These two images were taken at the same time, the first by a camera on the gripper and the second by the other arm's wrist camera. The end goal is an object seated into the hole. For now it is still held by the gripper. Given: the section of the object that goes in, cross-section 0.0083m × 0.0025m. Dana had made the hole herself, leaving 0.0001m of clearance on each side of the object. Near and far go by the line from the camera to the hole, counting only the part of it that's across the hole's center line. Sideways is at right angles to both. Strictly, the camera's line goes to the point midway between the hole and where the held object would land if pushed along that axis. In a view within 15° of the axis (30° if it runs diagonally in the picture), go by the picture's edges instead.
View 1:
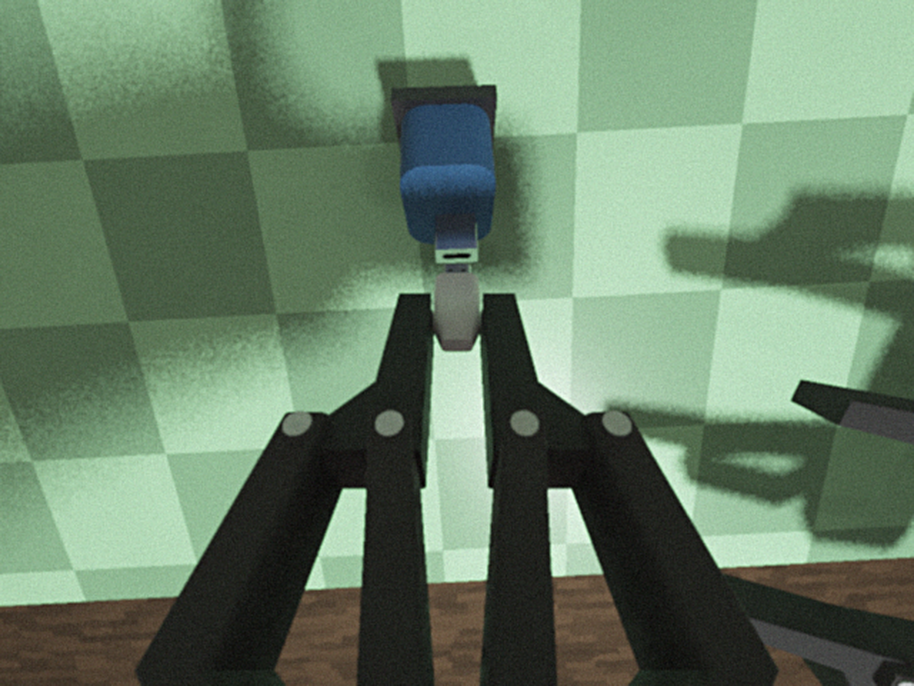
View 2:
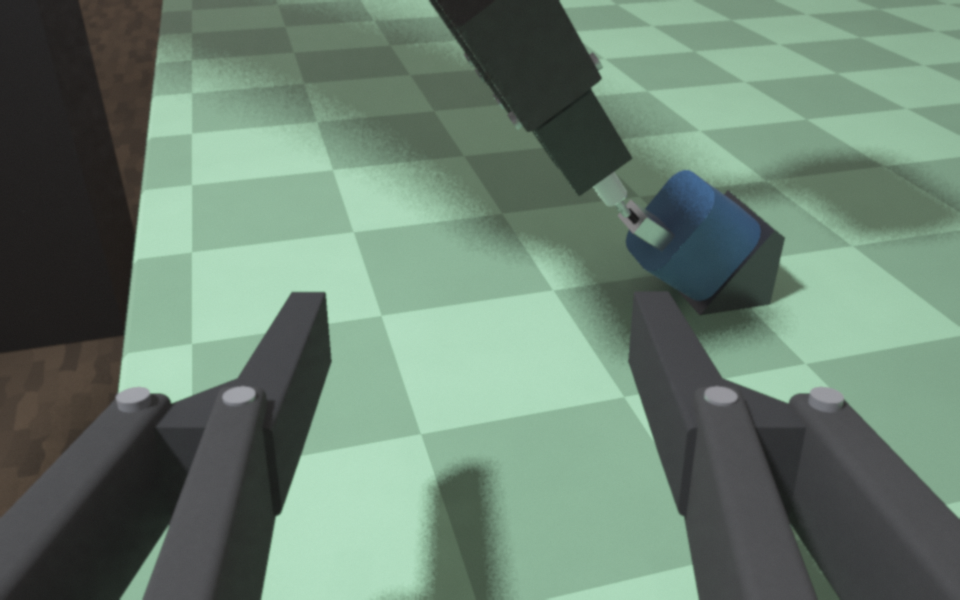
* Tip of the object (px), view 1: (457, 266)
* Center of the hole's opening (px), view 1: (456, 256)
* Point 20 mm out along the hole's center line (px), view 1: (459, 317)
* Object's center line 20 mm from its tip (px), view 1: (457, 315)
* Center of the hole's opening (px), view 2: (632, 216)
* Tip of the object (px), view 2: (623, 210)
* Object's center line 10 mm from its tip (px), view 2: (608, 187)
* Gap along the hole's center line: 3.7 mm
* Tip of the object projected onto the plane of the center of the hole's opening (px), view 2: (631, 216)
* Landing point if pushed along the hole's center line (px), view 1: (456, 256)
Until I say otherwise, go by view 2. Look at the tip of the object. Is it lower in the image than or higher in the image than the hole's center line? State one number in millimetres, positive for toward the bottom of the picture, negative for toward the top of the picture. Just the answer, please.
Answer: 0.0
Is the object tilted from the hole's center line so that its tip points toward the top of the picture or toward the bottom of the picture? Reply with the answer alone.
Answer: Down
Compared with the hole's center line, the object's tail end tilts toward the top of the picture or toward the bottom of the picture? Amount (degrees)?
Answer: 19° up
